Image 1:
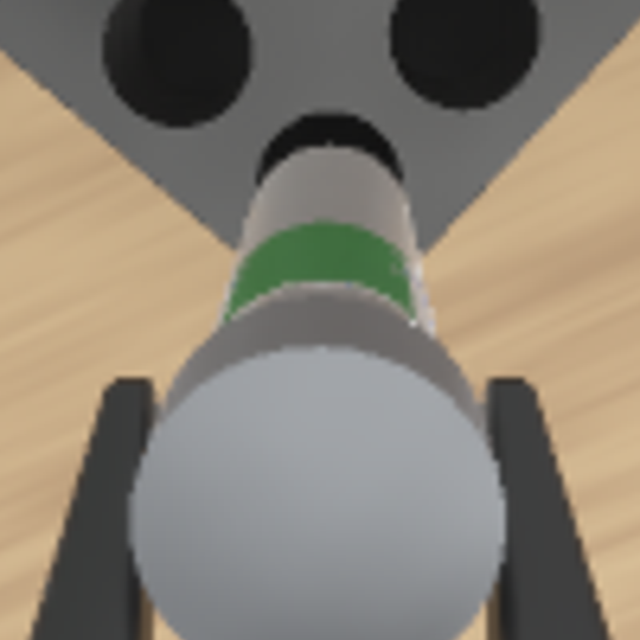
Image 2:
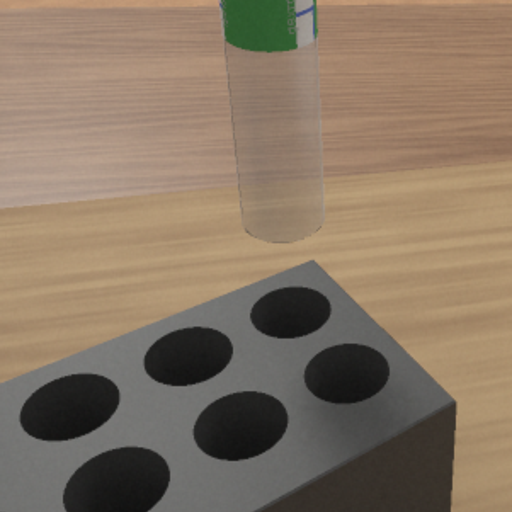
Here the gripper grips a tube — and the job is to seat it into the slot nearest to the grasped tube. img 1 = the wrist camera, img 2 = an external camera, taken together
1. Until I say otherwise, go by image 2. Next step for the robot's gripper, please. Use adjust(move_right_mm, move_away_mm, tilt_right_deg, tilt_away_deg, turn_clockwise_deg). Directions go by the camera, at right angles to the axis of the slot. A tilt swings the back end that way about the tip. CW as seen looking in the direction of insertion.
adjust(0.1, 0.0, 0, 0, 0)
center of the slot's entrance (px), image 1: [329, 186]
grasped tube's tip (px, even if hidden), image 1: [329, 225]
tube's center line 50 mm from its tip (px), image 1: [326, 321]
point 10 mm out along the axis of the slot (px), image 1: [329, 198]
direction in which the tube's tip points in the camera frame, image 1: [0.01, -0.32, 0.95]
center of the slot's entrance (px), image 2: [291, 311]
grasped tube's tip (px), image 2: [283, 221]
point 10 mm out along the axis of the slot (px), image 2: [288, 283]
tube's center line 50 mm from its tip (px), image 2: [271, 40]
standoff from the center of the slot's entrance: 30.2 mm
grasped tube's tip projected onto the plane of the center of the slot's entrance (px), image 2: [290, 311]
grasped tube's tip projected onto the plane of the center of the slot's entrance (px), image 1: [330, 186]
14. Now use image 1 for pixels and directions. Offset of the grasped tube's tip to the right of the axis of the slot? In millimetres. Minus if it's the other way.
0.1
